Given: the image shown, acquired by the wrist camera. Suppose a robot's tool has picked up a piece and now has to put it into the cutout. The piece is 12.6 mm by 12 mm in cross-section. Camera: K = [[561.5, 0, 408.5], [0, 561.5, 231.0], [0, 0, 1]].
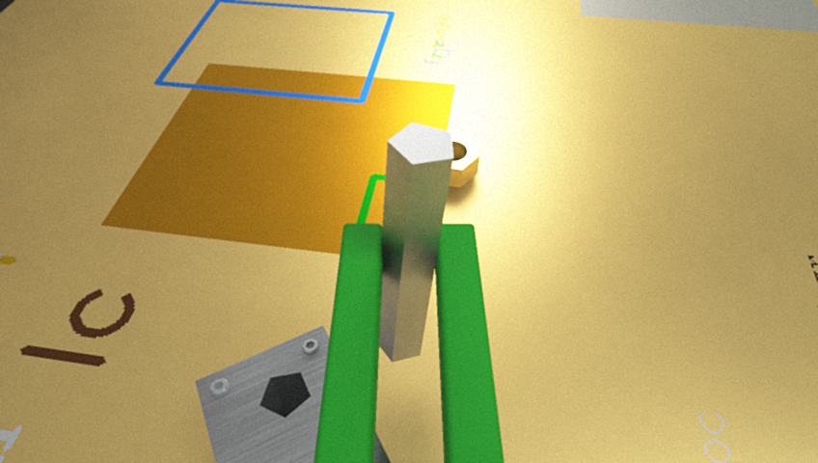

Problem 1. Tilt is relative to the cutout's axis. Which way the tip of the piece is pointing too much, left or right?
It points too much to the left.
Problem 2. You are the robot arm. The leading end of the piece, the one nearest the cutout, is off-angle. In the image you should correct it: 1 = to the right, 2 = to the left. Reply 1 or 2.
1
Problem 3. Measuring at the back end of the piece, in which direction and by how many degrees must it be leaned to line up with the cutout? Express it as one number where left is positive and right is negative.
+8°
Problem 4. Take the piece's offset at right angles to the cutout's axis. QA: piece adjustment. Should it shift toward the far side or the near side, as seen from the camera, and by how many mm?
Near side, 3.8 mm
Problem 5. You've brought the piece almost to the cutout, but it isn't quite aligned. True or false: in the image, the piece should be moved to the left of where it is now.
True
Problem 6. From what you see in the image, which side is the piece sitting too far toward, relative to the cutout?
The right
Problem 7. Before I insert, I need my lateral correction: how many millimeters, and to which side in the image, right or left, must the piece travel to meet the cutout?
32.0 mm, left
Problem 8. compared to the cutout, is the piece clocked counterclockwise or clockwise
clockwise
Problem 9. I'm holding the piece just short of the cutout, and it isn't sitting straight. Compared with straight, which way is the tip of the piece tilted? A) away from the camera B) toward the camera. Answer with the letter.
A
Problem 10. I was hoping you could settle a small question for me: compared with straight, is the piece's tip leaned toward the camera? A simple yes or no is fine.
No
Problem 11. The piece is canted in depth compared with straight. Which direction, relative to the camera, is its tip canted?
Away from the camera
